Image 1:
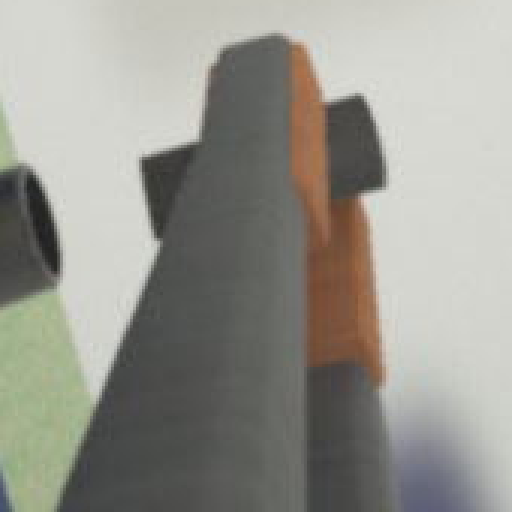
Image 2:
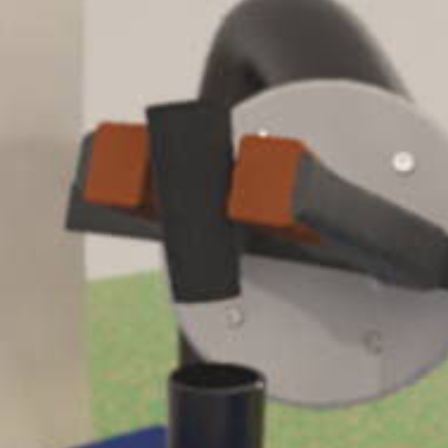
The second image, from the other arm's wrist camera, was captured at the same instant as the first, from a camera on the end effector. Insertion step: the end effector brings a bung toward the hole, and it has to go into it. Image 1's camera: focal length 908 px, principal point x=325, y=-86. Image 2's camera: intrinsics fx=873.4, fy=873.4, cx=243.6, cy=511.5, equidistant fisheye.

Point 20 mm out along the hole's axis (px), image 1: x=207, y=163
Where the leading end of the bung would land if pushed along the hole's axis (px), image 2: x=205, y=373
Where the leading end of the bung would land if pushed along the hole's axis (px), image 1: x=48, y=234
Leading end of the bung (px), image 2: x=206, y=297
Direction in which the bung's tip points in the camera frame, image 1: [-0.96, 0.19, -0.21]
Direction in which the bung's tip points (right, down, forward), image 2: [0.09, 0.91, 0.41]
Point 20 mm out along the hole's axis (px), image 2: x=219, y=242
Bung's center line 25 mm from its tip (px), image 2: x=189, y=126
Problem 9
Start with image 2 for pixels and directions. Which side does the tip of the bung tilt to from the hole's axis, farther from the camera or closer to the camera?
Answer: Closer
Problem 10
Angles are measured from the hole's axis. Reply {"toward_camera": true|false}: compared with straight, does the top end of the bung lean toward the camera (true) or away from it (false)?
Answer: {"toward_camera": false}
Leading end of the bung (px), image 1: x=146, y=199
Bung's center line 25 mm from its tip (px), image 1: x=345, y=147
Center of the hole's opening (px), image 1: x=43, y=222
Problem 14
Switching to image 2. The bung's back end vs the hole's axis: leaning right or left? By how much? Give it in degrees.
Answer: Left, 7°
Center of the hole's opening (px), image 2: x=216, y=375
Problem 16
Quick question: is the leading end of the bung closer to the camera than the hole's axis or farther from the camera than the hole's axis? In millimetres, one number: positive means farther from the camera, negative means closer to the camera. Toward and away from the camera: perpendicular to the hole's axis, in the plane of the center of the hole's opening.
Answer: 0.7
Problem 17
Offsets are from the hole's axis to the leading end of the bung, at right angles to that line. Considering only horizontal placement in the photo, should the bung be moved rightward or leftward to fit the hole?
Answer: It should be moved rightward.
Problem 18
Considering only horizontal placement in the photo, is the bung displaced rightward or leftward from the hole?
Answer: It's displaced leftward.
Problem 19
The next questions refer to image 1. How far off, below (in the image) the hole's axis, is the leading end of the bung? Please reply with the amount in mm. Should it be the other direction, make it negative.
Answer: 1.5
